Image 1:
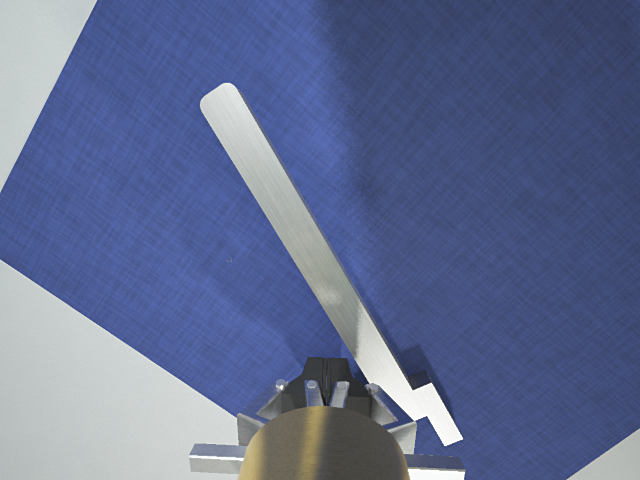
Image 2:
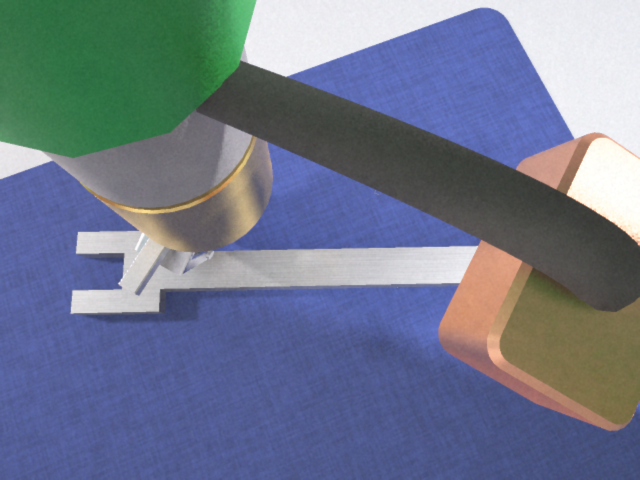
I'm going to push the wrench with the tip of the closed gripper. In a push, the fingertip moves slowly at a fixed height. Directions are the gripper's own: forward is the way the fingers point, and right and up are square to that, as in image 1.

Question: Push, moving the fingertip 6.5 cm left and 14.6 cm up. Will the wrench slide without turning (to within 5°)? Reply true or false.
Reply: true

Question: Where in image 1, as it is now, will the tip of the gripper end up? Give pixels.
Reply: (191, 91)

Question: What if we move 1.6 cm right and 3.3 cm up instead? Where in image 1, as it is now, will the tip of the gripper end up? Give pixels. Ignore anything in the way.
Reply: (357, 321)

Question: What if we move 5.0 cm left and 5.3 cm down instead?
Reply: (244, 442)
